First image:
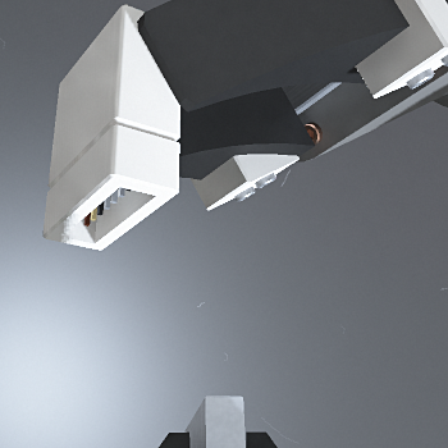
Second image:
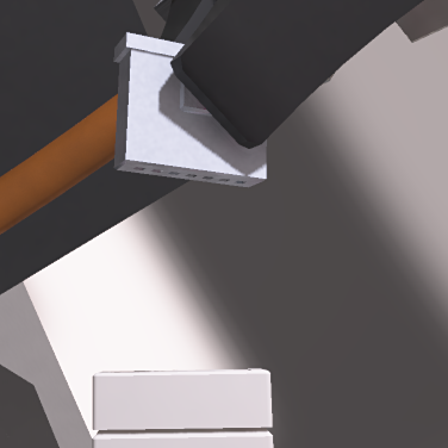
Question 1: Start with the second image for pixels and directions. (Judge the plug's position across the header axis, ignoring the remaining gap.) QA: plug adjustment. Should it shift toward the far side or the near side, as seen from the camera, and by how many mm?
Far side, 17.2 mm
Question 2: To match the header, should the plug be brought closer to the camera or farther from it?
Farther
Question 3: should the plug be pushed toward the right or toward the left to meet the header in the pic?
toward the left
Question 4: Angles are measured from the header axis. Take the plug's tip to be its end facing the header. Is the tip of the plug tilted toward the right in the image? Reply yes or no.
no
